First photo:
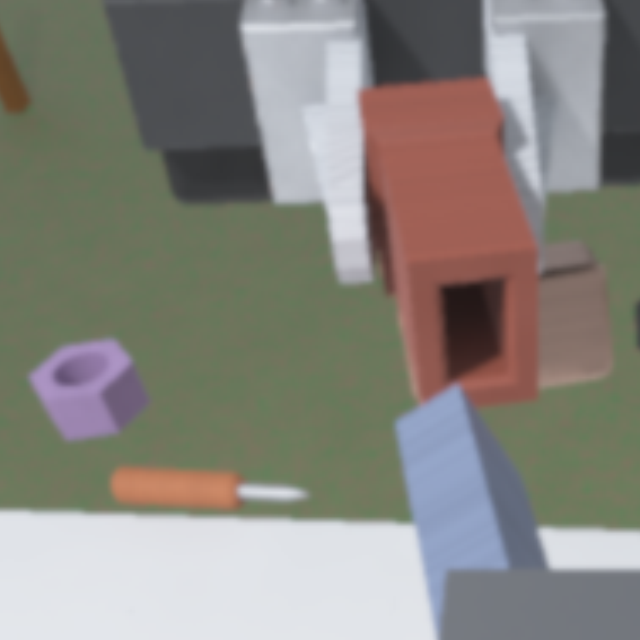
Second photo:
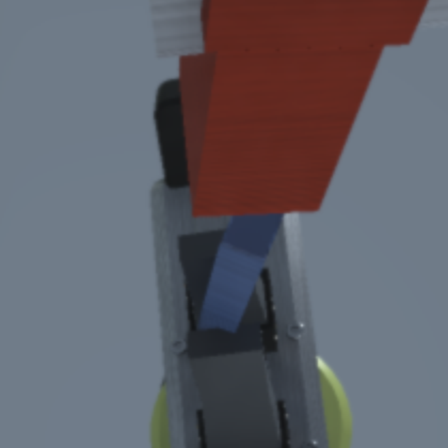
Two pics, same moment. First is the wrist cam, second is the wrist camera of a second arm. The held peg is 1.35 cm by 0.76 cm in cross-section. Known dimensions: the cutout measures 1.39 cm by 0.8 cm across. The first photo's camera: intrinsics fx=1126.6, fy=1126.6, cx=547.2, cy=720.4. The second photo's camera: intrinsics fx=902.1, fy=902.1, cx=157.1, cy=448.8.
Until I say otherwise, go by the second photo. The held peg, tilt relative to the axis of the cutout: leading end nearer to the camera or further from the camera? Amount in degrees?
Nearer, 6.2°
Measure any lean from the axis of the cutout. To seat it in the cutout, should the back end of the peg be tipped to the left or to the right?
right
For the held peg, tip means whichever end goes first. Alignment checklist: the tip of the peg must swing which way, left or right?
left
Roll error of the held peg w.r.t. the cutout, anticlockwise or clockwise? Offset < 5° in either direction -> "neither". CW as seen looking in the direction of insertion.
Anticlockwise
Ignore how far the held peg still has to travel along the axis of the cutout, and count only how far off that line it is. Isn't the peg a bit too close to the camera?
No
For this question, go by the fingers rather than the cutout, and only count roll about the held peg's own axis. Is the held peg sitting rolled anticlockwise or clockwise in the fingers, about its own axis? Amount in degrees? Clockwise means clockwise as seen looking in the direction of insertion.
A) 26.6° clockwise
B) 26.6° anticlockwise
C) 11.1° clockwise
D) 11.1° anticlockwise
B
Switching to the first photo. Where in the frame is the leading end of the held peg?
(460, 448)
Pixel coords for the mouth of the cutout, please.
(477, 335)
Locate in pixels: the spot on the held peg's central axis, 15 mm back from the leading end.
(481, 531)
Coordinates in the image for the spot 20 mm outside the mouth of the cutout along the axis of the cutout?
(505, 435)
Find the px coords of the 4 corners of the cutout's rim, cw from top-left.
(441, 288), (507, 281), (510, 379), (449, 386)
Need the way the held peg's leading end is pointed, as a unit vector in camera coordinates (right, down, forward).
[-0.19, -0.71, 0.68]
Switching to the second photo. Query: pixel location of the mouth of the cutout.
(247, 138)
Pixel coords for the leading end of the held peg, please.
(258, 215)
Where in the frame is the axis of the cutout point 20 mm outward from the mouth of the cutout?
(228, 220)
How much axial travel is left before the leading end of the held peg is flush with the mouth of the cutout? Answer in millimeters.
27.7 mm
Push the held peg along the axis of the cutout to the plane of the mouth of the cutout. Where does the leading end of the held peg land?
(290, 101)
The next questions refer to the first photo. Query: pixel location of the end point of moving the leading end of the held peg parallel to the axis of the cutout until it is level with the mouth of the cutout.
(425, 303)
